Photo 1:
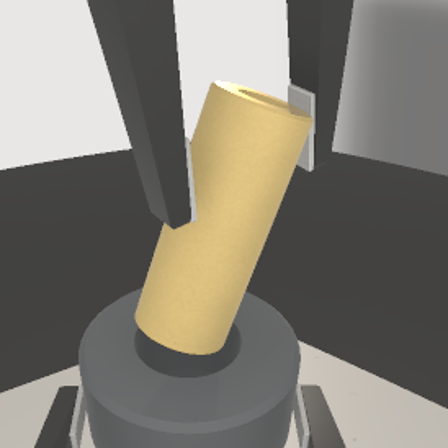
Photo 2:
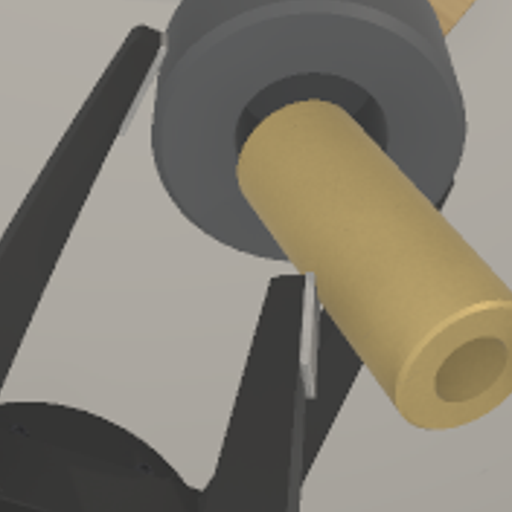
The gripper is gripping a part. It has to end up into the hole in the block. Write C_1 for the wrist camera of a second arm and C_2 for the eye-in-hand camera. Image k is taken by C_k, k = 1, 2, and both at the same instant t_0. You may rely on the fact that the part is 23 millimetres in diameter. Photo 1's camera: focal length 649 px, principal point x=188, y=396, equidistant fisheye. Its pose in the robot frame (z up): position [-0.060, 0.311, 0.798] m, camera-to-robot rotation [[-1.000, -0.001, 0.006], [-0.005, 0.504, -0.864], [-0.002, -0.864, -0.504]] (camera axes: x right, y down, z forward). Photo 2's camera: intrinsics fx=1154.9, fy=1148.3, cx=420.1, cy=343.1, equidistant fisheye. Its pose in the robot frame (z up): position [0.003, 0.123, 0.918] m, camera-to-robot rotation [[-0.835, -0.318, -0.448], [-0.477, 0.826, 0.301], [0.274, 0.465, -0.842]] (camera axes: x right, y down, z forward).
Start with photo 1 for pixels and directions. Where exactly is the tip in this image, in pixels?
x=180, y=327

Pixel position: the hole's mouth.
x=187, y=339

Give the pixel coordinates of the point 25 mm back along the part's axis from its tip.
x=213, y=235

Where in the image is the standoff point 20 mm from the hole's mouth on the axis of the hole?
x=187, y=275

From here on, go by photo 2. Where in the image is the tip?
x=299, y=159

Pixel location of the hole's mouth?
x=311, y=139

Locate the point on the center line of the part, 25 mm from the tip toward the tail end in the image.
x=363, y=237

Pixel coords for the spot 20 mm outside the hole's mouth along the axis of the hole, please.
x=317, y=205

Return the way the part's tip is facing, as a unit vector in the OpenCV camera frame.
[-0.48, -0.61, 0.64]

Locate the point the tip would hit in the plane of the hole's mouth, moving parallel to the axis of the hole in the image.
x=298, y=141

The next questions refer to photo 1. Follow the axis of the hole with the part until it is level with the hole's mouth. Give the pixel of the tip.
x=180, y=343

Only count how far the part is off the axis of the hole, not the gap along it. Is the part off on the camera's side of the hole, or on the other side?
the camera's side

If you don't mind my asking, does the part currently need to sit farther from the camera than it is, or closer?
farther

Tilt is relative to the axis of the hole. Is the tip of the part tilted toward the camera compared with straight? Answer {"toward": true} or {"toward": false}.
{"toward": true}

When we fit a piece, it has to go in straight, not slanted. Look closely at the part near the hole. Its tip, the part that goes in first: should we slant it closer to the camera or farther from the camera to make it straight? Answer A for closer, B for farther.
B

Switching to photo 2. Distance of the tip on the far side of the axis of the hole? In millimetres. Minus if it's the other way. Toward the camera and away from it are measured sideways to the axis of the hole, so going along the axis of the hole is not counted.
0.3
